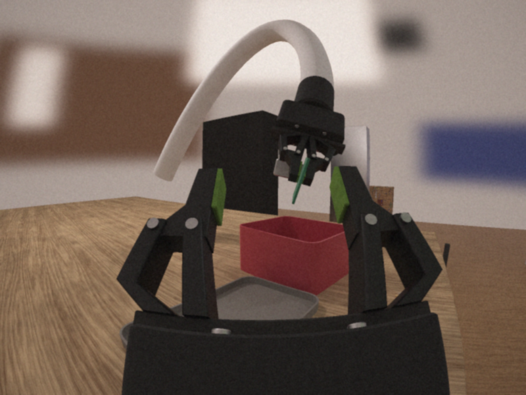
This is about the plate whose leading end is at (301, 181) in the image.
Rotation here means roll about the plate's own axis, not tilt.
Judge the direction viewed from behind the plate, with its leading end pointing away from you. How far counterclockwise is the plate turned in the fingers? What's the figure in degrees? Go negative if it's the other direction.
4.5
